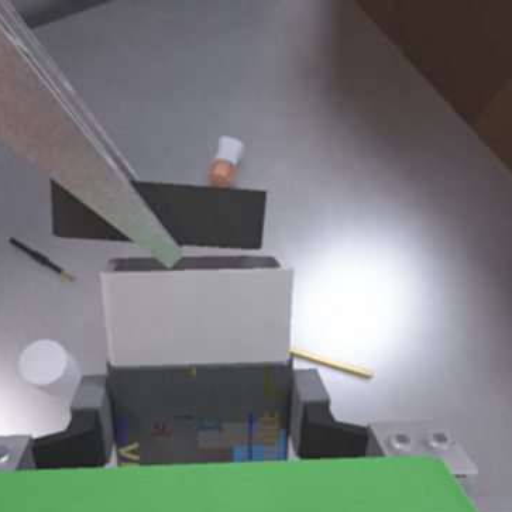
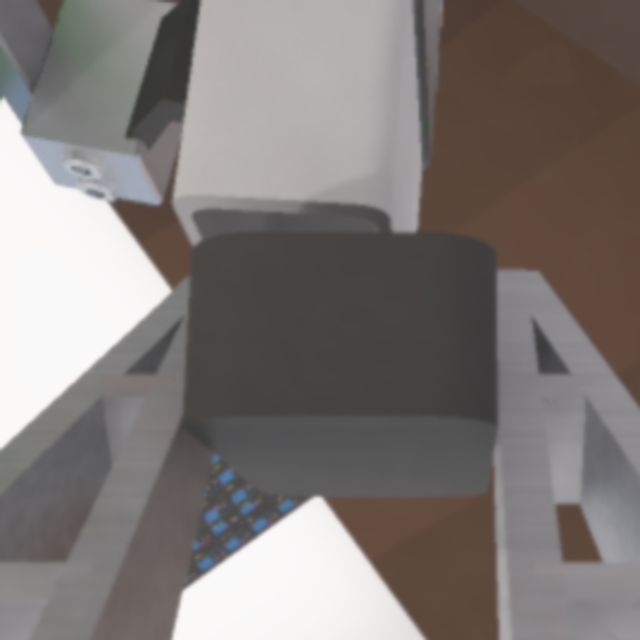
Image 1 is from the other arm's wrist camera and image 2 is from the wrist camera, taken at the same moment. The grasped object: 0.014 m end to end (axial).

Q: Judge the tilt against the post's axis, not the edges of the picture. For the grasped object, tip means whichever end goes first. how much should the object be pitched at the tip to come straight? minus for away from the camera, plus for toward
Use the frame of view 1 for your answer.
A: -3°
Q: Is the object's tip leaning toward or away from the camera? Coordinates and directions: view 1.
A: It's leaning toward the camera.
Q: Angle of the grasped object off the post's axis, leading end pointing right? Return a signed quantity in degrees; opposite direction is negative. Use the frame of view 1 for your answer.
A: -5
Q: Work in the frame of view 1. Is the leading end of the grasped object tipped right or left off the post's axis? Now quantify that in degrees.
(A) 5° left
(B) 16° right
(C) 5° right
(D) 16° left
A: A
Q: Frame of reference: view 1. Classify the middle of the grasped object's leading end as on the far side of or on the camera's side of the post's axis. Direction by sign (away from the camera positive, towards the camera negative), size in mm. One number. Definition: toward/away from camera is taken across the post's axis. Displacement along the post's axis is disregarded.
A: 7.2
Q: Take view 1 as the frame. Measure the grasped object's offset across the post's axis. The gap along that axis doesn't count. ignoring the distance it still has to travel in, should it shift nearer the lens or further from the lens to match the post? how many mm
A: nearer the lens, 7.2 mm
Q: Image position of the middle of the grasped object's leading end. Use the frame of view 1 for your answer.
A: [161, 239]
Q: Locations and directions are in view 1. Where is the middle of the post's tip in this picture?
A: [197, 263]
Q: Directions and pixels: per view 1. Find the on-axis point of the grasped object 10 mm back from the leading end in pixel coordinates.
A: [162, 200]
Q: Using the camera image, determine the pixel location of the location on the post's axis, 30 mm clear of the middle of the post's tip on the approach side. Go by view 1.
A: [194, 137]
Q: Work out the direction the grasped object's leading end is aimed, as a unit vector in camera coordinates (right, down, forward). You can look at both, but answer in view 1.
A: [-0.07, 0.95, 0.31]
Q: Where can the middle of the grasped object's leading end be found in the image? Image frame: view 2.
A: [362, 314]
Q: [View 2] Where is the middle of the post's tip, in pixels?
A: [306, 292]
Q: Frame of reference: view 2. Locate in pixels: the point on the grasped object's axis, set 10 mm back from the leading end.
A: [360, 419]
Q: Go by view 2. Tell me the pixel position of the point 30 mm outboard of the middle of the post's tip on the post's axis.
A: [275, 588]
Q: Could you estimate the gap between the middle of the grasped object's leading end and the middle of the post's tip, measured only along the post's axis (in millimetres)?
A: 5.2 mm
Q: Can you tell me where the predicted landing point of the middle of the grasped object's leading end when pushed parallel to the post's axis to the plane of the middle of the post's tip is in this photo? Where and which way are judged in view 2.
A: [367, 262]
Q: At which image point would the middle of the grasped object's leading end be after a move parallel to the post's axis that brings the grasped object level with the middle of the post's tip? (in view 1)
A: [162, 258]
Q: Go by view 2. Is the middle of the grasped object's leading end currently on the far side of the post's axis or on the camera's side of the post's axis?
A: camera's side
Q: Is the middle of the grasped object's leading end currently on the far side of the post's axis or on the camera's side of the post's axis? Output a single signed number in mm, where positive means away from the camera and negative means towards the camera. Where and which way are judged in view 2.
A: -10.5
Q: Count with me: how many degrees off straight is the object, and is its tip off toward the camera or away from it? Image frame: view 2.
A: 4 degrees, toward the camera.
